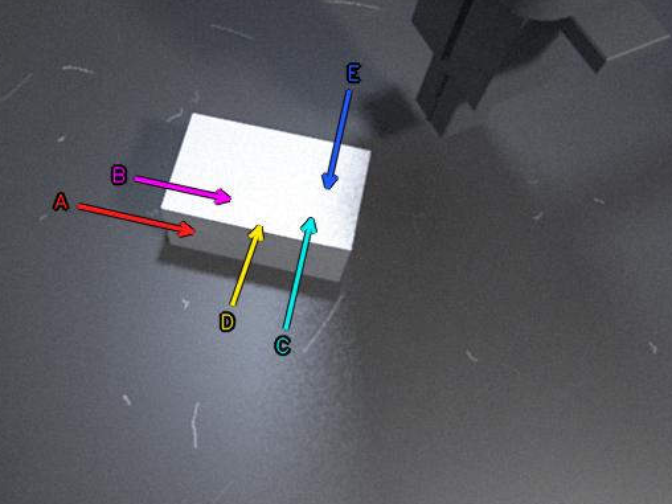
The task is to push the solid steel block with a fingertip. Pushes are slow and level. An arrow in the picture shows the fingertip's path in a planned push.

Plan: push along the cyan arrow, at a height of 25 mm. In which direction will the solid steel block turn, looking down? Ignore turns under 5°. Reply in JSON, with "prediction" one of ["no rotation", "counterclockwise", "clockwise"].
{"prediction": "counterclockwise"}
